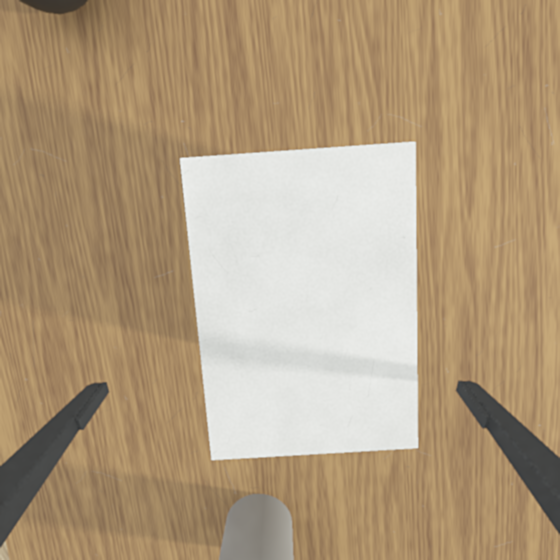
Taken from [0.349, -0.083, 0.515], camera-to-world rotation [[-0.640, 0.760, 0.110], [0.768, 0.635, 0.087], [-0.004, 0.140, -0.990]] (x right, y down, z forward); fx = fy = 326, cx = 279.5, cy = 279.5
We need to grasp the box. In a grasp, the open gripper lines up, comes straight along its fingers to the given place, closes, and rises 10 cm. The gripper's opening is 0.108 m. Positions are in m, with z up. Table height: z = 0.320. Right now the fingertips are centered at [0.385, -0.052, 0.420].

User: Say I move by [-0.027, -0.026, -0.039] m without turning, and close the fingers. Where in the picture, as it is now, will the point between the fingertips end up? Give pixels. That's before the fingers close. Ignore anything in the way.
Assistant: [275, 257]

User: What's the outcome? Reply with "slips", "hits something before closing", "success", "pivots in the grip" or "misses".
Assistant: success

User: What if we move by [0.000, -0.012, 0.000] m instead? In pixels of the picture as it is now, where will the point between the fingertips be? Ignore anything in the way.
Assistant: [251, 361]

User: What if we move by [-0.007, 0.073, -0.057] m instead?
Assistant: [402, 412]
